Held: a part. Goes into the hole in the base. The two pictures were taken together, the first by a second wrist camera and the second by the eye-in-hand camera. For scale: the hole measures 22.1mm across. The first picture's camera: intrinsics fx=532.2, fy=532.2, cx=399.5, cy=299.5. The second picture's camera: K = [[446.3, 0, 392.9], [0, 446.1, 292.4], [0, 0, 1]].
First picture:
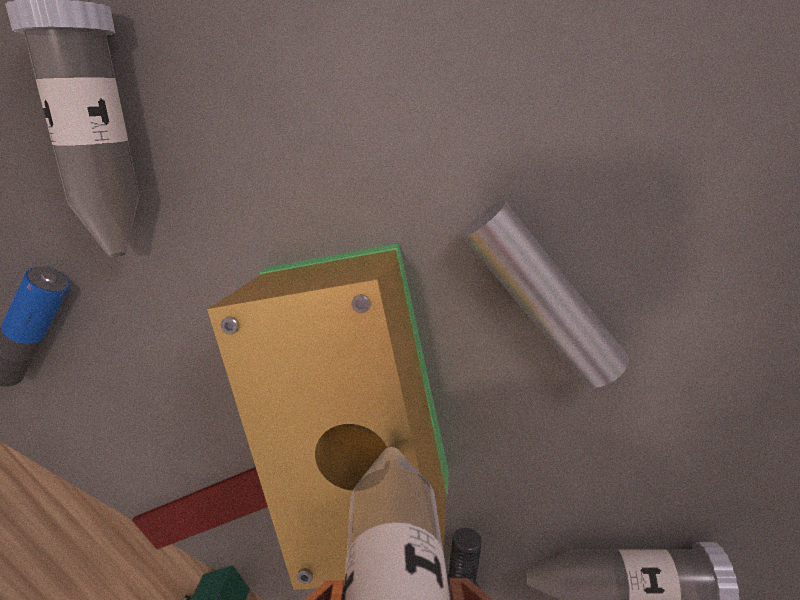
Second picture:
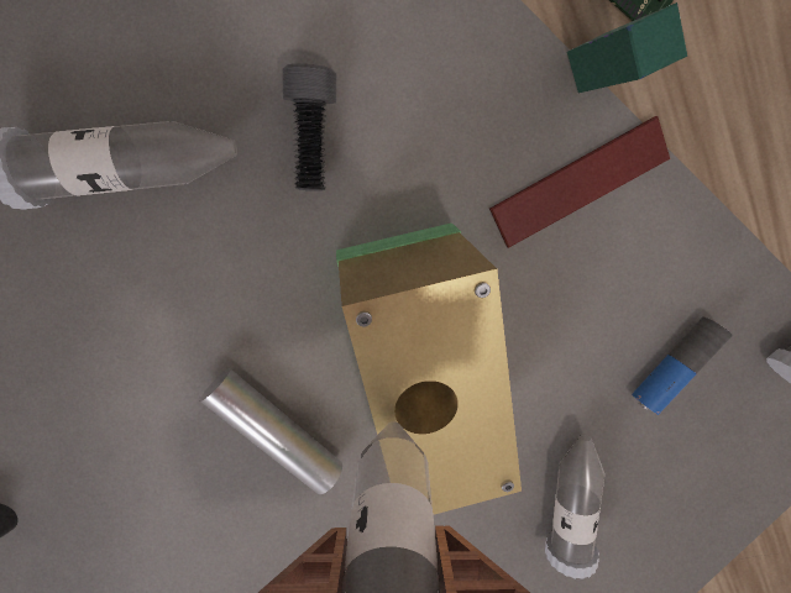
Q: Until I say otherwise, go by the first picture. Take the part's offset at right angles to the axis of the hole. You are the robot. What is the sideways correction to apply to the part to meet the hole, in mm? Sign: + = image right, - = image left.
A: -10 mm

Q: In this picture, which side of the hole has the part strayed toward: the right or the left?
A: It has strayed toward the right.

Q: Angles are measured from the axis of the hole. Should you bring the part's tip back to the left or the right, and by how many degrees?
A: The right, 9°

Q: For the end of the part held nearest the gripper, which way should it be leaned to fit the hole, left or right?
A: left

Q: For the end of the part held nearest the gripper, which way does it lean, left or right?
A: right

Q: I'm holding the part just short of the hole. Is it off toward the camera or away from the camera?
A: It's off toward the camera.

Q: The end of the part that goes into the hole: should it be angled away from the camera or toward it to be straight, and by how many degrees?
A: Away from the camera, 2°

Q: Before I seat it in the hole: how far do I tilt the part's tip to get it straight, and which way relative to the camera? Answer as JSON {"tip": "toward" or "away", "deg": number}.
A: {"tip": "away", "deg": 2}

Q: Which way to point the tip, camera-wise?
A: Away from the camera.
